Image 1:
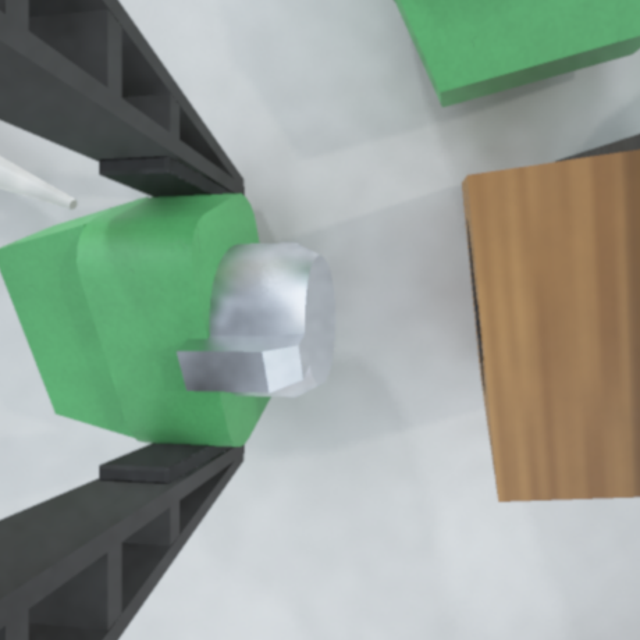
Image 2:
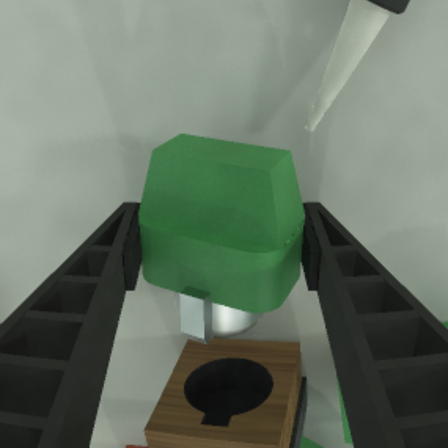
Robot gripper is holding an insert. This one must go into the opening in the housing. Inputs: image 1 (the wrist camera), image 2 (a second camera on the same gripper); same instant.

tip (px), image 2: x=221, y=313
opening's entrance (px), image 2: x=228, y=385
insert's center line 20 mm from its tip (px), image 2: x=221, y=253
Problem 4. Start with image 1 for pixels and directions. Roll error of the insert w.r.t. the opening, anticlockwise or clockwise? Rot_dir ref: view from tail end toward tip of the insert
clockwise
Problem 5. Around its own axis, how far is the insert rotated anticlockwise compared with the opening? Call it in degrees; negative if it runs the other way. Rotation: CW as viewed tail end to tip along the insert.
-12
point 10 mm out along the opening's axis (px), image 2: x=225, y=360
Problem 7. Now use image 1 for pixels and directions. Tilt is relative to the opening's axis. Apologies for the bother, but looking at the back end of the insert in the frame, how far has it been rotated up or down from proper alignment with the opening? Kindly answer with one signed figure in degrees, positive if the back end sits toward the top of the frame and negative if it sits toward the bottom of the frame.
+6°
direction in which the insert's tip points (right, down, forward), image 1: [0.99, 0.00, -0.16]
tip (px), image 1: x=322, y=320
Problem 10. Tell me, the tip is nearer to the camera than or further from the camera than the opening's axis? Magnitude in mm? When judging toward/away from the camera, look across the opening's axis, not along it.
3 mm further
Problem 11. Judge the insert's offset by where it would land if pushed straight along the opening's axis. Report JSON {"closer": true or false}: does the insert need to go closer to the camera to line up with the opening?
{"closer": true}
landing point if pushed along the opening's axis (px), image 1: x=475, y=304
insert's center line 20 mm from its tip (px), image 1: x=208, y=320
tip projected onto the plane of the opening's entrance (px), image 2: x=229, y=378
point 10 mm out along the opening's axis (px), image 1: x=409, y=313
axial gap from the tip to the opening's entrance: 25 mm
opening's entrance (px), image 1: x=475, y=306
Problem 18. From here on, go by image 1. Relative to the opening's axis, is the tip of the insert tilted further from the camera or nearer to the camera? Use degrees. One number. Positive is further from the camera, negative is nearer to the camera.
2
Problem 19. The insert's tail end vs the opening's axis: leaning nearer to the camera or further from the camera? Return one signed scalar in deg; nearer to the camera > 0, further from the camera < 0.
2
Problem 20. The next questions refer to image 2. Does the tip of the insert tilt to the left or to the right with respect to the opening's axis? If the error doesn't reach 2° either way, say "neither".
left
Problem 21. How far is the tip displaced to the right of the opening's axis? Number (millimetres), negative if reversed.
1
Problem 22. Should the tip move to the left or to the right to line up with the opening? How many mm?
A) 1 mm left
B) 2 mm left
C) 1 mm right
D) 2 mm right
A
